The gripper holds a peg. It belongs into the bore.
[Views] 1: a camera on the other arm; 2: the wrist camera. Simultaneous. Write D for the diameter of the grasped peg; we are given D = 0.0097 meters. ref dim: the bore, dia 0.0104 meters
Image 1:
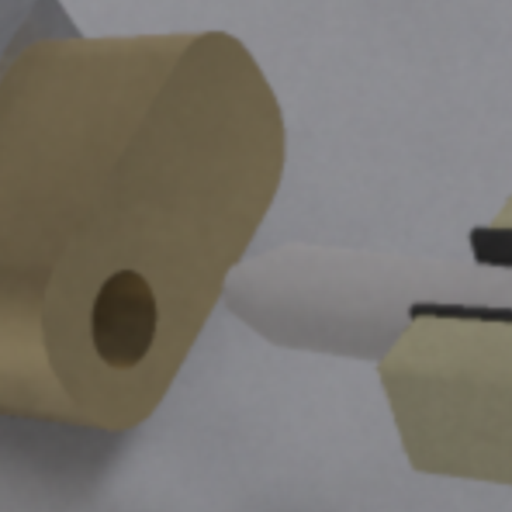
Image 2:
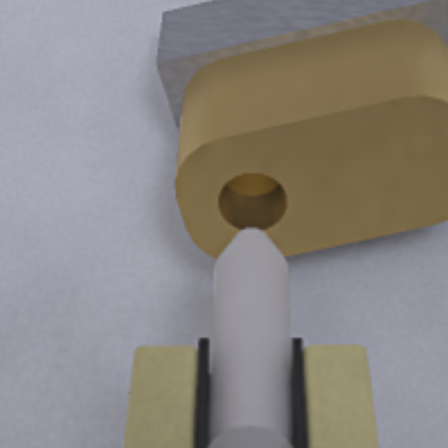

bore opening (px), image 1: (124, 320)
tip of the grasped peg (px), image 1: (237, 288)
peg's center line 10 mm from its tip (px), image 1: (324, 300)
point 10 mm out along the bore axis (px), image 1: (199, 326)
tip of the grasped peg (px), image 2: (251, 242)
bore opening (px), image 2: (252, 202)
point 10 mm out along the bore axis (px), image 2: (253, 243)
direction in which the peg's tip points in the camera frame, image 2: [0.00, -0.45, 0.90]
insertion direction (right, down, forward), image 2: [0.00, -0.39, 0.92]
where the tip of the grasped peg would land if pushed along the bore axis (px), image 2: (251, 171)
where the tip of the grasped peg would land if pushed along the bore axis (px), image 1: (104, 279)
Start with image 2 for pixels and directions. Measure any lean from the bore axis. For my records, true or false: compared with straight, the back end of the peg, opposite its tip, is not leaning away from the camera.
False
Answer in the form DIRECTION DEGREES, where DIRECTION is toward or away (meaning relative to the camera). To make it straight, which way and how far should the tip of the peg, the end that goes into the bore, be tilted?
away 4
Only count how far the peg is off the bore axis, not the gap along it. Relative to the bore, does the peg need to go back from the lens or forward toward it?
Back from the lens, 5 mm.
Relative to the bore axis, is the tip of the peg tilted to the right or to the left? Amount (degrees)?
0°
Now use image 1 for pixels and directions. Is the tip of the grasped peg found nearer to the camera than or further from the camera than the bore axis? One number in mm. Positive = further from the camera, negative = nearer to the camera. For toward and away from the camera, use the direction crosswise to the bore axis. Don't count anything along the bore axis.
-4
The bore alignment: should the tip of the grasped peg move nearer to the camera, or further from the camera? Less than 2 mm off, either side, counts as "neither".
further
